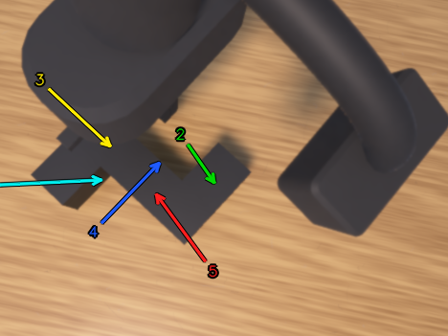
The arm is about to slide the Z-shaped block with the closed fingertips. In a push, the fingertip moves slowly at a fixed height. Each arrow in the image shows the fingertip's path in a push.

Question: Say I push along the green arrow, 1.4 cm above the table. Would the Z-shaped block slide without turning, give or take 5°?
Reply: No.
